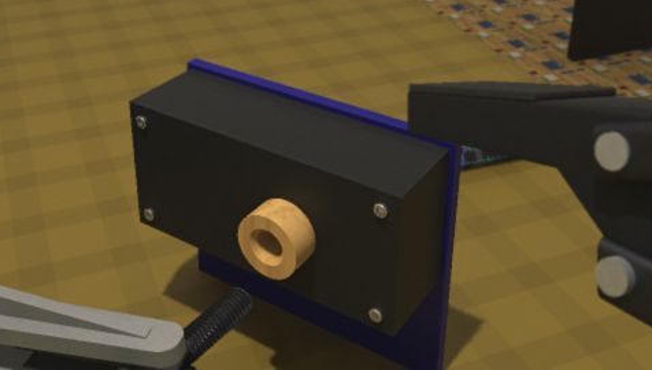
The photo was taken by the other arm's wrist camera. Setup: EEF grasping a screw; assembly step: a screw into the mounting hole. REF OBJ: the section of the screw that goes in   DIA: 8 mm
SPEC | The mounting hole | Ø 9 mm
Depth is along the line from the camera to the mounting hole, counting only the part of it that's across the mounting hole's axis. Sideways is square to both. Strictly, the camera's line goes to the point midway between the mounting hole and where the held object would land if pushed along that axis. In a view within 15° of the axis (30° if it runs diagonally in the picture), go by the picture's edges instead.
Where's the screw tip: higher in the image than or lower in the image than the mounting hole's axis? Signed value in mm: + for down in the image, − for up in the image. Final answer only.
6.1
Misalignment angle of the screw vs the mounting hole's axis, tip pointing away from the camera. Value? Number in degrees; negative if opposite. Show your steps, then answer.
If it were straight, the screw would be seen about 54° from end-on
It's seen about 54° from end-on
Its tail end leans 54 - 54 = 0°
So: 0
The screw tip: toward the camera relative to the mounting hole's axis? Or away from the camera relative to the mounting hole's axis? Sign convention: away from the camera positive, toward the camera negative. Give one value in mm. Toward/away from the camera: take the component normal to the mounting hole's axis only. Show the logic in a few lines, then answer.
Tip at (242, 300), mounting hole at (266, 247)
Gap along the axis ≈ 20.0 mm
Pushed straight in, it lands at (286, 259)
Its miss has a component of 7.6 px toward the camera
Scale that way ≈ 2.34 px/mm
Offset = 7.6 / 2.34 = 3.2 mm
So: -3.2
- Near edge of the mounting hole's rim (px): (274, 240)
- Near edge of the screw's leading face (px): (248, 294)
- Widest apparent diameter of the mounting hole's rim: 32 px
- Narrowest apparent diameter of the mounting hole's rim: 21 px
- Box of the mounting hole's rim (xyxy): [253, 233, 279, 261]
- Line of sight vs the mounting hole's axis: 50°
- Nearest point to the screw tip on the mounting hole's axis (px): (221, 286)
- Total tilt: 2°
